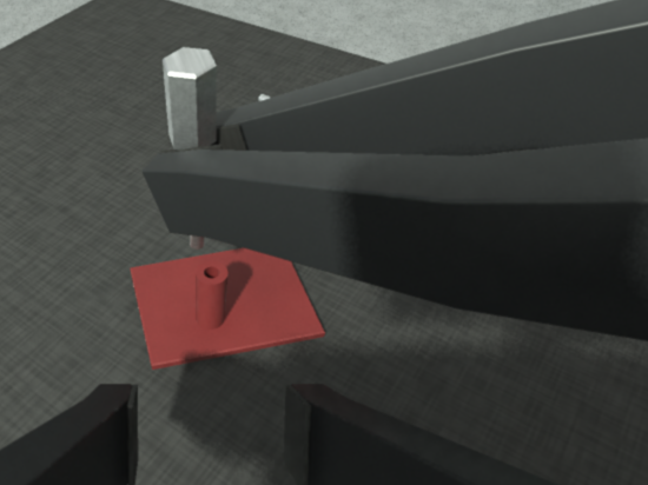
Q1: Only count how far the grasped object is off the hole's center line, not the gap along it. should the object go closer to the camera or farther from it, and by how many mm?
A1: closer to the camera, 3.4 mm
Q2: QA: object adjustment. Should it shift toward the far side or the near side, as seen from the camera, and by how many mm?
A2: Near side, 3.4 mm
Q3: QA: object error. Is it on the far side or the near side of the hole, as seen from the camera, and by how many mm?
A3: Far side, 3.4 mm
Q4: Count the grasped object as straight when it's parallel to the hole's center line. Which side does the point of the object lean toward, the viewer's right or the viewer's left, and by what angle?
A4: The viewer's right, 2°
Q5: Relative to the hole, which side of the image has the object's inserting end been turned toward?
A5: Right
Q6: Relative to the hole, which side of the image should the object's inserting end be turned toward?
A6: Left
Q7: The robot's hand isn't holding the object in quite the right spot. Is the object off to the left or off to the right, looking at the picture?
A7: It's off to the left.
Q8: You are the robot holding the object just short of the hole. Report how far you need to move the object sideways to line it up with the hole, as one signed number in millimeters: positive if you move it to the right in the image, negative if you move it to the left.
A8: +5.5 mm
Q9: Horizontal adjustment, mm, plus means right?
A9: 5.5 mm
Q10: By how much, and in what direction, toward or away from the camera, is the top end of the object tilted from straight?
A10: 4° toward the camera
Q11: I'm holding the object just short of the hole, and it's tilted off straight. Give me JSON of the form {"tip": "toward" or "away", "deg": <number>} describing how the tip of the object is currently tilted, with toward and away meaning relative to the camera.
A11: {"tip": "away", "deg": 4}
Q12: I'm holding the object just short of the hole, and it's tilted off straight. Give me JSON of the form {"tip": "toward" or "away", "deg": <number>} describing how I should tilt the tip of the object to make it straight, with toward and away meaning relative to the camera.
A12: {"tip": "toward", "deg": 4}
